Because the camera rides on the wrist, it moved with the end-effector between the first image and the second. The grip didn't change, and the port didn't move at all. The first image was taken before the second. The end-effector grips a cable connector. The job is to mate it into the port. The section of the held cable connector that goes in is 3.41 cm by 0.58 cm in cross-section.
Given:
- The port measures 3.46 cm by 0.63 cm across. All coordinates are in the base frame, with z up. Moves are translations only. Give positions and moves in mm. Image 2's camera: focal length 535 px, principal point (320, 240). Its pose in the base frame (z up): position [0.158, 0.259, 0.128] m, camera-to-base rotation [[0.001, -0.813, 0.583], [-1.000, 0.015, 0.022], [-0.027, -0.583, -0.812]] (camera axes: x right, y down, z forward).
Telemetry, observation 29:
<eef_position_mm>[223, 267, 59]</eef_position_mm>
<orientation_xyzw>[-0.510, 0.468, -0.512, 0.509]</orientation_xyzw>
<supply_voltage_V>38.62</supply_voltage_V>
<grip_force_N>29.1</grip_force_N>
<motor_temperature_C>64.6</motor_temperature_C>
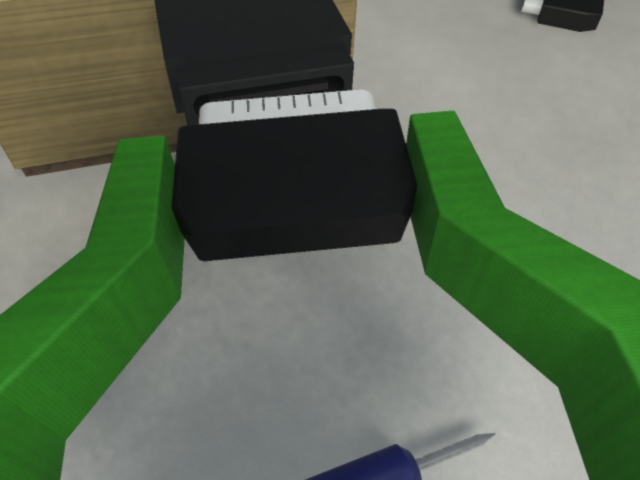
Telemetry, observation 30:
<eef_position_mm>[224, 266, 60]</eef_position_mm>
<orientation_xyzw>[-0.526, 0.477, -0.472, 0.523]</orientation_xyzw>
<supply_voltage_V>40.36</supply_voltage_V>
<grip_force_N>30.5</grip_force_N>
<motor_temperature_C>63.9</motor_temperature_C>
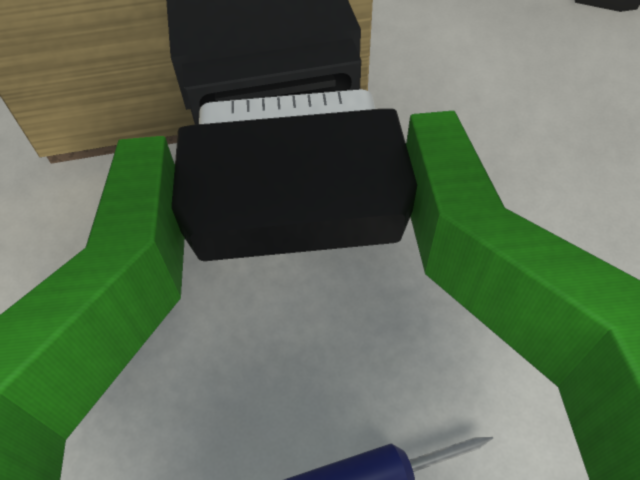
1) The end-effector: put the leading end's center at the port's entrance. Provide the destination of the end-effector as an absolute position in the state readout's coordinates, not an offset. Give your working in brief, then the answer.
Now at [224, 266, 60]
Move by [14, 3, -8]
x: 224 + 14 = 238
y: 266 + 3 = 269
z: 60 - 8 = 52
Answer: [238, 269, 52]

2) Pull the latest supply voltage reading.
40.36 V

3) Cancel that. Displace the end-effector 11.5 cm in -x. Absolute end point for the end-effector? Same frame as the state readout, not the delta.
[109, 266, 60]
